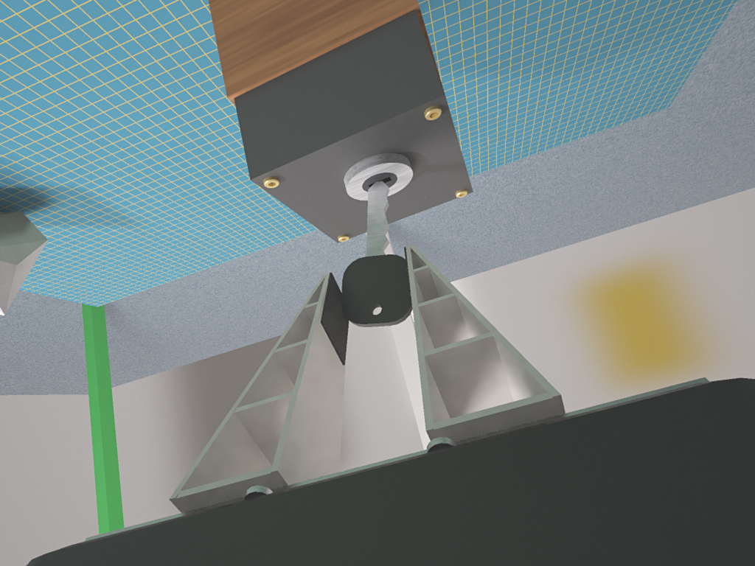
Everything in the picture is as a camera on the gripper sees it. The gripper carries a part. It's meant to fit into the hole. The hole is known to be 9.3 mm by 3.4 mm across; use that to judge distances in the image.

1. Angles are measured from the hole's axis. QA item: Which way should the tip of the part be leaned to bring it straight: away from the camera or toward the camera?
The tip should be leaned 8.0° toward the camera.

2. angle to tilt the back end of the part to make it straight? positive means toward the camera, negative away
-8.0°

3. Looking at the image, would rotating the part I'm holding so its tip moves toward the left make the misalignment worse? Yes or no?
No

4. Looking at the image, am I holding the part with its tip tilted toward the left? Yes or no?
No
